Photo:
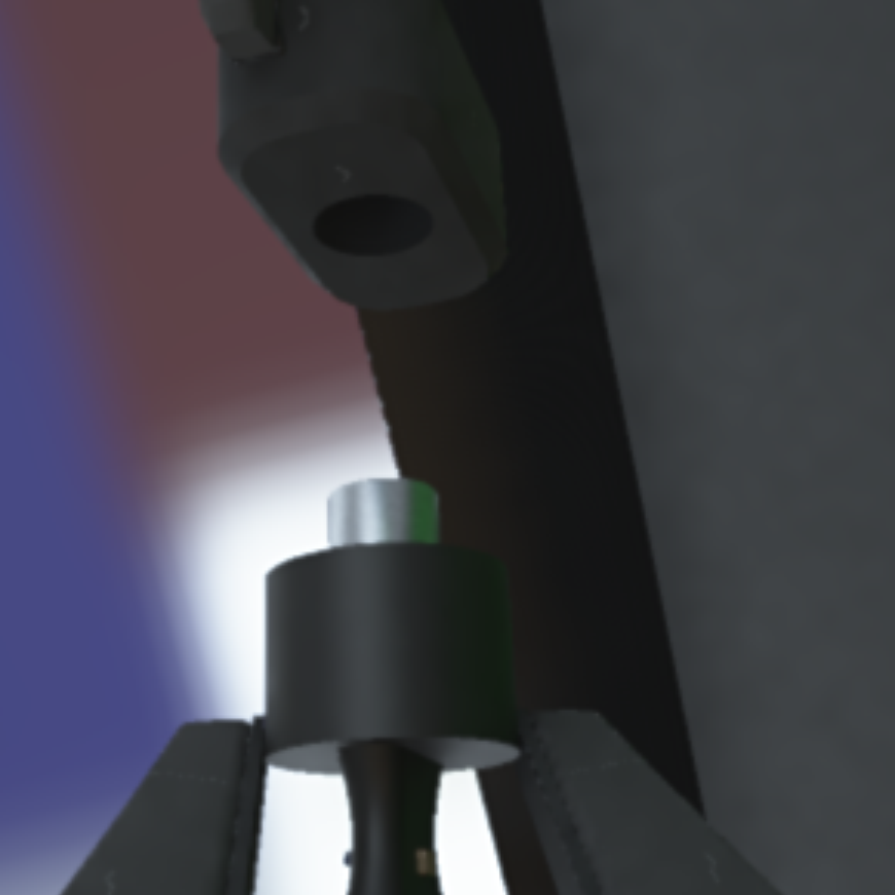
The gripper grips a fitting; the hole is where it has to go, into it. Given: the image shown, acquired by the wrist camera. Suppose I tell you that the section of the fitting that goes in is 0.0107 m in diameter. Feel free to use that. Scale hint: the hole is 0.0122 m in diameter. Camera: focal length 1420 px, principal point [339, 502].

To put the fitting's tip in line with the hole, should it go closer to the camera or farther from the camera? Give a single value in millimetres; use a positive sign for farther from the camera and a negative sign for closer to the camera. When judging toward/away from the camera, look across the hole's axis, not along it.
-3

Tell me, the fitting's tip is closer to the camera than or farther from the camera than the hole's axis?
farther

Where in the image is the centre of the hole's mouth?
[373, 226]

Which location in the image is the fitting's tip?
[382, 495]

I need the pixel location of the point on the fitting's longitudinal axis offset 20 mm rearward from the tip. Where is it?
[390, 702]

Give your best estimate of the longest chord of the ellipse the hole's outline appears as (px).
121

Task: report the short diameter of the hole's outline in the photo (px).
61

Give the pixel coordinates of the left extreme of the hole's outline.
[312, 229]

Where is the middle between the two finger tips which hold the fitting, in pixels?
[389, 735]

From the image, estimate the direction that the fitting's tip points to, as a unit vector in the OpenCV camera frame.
[-0.02, -0.95, 0.32]

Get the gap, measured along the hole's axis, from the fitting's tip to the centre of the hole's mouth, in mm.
27

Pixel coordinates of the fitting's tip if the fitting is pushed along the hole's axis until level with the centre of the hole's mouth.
[372, 242]

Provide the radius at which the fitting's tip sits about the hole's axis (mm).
3
